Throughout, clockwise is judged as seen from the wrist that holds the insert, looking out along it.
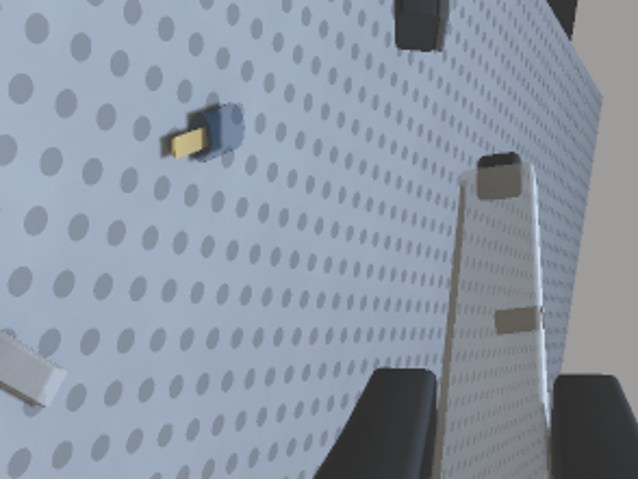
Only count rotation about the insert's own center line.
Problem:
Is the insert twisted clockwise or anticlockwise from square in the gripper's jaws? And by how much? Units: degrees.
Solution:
Anticlockwise, 10.3°

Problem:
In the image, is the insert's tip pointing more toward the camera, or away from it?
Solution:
Away
